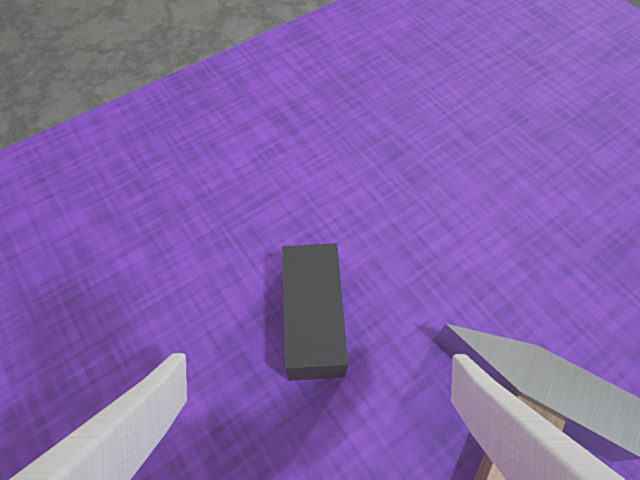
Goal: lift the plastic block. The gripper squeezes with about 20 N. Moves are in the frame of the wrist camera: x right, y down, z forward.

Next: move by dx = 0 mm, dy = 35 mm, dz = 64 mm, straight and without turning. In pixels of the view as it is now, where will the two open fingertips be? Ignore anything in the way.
[224, 410] and [413, 411]

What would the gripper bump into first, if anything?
The table

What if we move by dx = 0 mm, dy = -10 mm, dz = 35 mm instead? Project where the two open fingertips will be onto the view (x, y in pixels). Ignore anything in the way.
[210, 330] and [427, 330]
